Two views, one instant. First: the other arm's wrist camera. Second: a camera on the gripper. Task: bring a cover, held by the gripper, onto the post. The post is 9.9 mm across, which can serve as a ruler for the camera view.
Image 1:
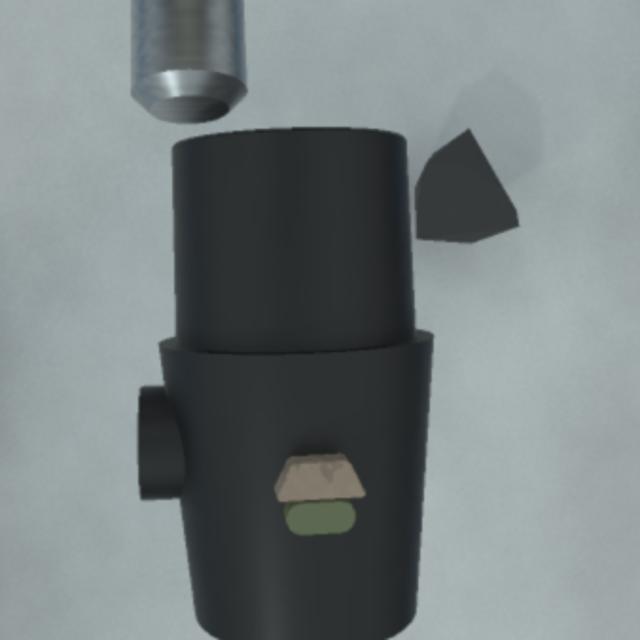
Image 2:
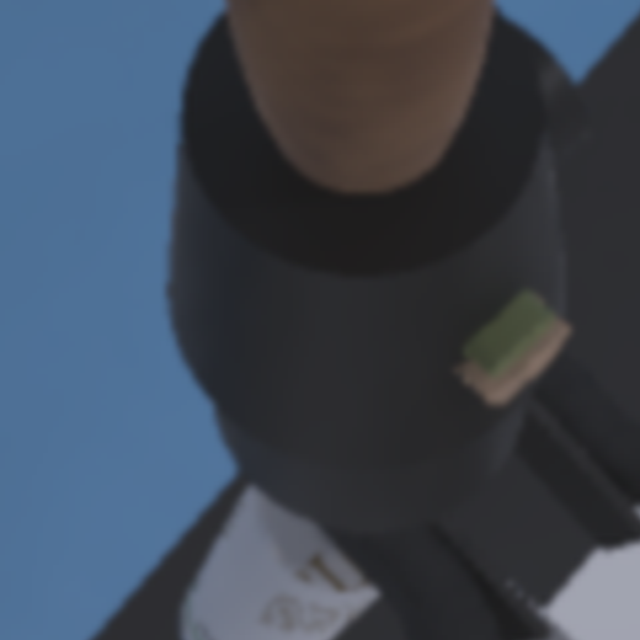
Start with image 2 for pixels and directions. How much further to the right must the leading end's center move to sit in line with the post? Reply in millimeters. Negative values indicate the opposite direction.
+7.6
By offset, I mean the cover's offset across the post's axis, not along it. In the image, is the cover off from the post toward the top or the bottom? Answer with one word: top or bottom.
bottom
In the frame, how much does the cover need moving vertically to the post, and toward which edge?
4.3 mm, toward the top edge
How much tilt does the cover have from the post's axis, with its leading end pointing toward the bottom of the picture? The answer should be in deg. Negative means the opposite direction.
+8
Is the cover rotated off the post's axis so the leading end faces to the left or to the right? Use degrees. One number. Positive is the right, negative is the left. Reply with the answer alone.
+9
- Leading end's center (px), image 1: (288, 142)
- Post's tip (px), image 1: (189, 110)
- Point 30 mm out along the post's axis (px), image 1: (197, 491)
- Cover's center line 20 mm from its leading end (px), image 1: (297, 377)
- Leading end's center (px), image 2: (370, 383)
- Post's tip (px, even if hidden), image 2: (482, 331)
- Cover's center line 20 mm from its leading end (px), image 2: (367, 257)
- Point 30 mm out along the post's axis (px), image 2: (582, 205)
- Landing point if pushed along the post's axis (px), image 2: (365, 390)
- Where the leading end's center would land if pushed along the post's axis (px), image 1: (287, 118)
